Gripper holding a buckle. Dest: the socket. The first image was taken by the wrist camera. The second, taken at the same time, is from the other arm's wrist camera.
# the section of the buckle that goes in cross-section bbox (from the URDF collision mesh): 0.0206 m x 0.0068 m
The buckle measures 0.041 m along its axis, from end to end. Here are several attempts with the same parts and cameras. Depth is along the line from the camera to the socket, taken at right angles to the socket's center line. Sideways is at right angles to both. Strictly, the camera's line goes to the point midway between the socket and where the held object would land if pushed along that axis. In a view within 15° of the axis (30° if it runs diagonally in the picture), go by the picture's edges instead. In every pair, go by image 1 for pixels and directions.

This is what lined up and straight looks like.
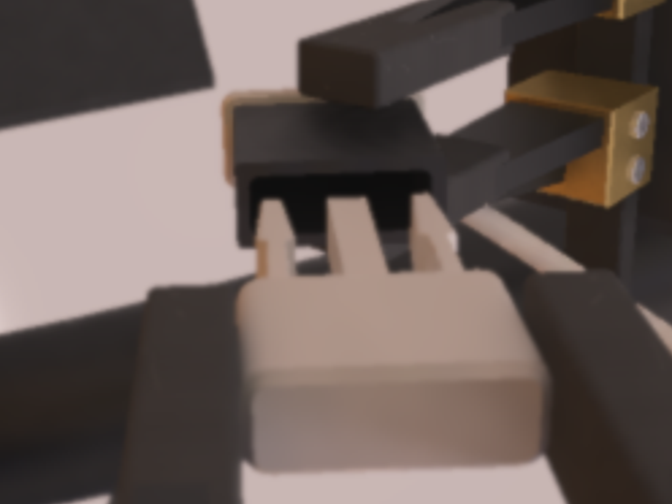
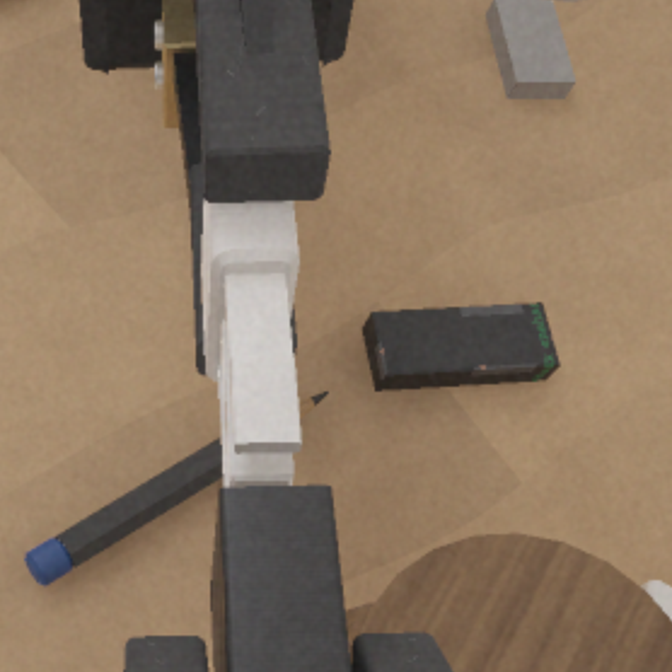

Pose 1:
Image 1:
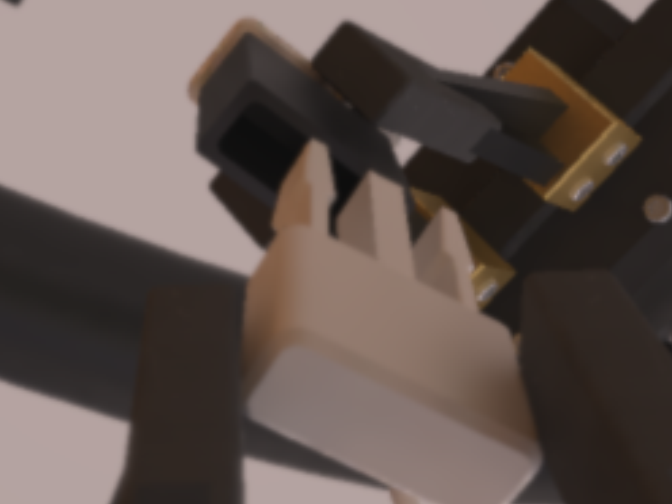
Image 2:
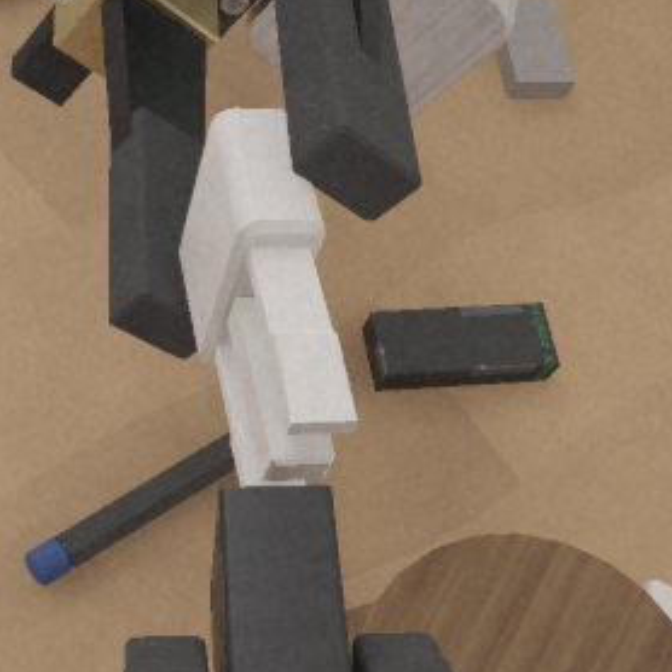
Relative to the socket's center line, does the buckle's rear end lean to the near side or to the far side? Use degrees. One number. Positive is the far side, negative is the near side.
5
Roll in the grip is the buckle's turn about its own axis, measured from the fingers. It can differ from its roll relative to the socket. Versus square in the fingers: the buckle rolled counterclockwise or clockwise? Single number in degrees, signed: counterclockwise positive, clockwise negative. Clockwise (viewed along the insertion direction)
-30
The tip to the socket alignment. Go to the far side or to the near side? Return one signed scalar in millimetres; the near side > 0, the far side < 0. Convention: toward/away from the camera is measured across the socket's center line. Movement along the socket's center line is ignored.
3
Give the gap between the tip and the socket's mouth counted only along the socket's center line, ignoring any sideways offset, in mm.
5 mm

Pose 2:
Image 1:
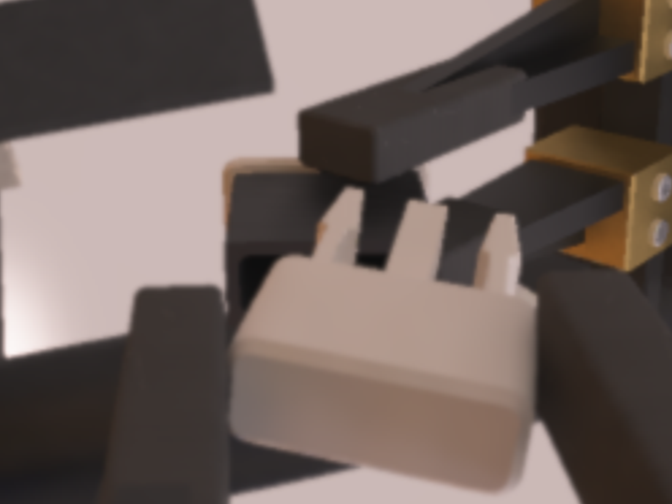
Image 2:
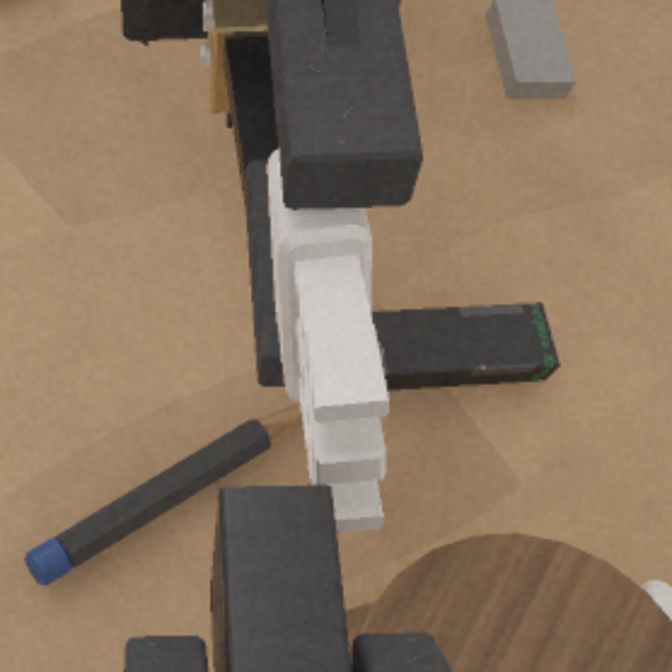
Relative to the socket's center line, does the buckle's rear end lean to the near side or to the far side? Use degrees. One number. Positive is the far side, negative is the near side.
-2
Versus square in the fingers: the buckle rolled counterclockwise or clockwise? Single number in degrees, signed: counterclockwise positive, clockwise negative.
-7
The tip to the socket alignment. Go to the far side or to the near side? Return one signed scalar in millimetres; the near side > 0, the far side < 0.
-6
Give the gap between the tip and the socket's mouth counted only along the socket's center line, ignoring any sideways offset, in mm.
3 mm

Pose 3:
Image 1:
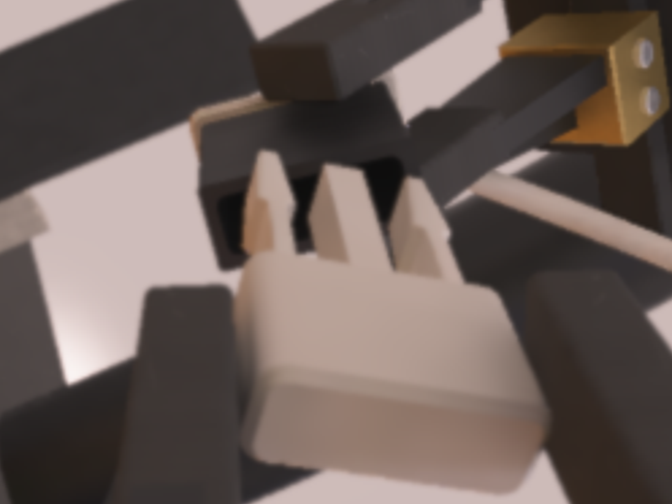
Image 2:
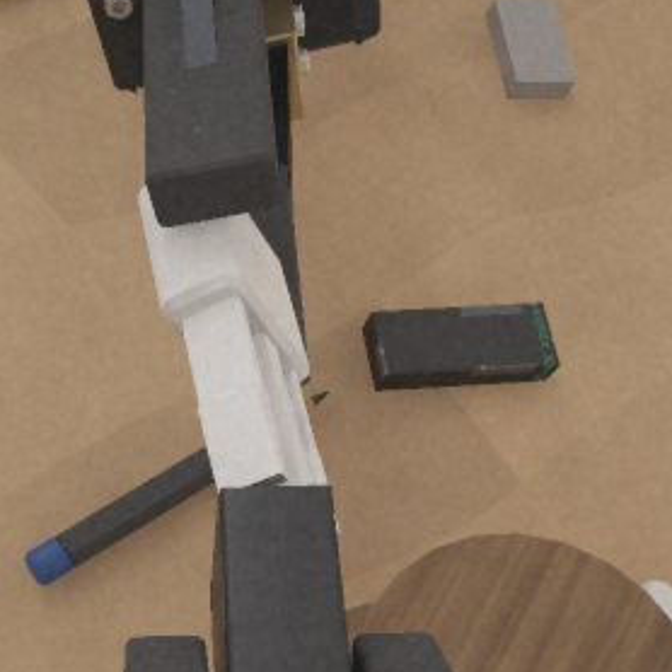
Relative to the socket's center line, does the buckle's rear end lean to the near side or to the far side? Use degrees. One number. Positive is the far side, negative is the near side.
8
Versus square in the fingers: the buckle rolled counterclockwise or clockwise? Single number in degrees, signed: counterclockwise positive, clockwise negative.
-15
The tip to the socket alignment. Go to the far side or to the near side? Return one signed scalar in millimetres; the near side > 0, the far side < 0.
-2
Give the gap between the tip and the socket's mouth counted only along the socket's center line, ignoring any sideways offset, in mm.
2 mm

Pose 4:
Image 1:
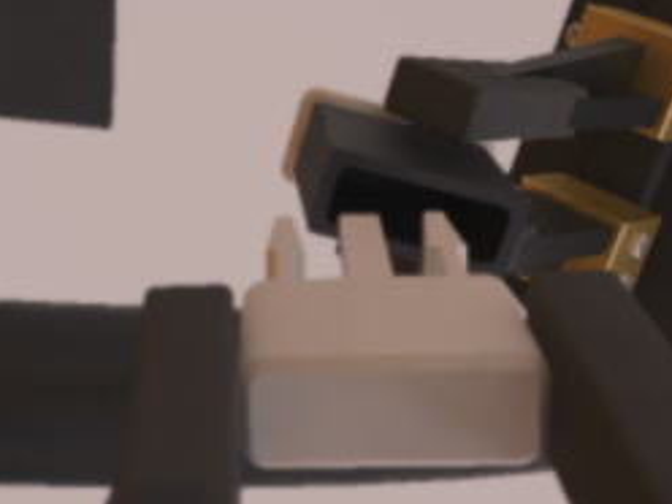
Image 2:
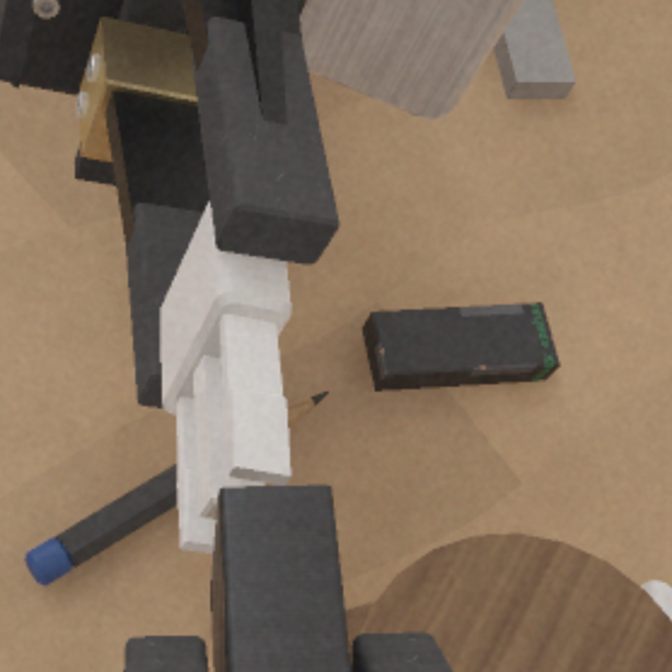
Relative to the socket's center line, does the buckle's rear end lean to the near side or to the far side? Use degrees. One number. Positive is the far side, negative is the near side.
-2
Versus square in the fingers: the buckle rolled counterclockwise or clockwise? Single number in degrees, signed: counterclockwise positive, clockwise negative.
0
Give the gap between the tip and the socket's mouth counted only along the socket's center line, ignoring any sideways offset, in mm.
8 mm
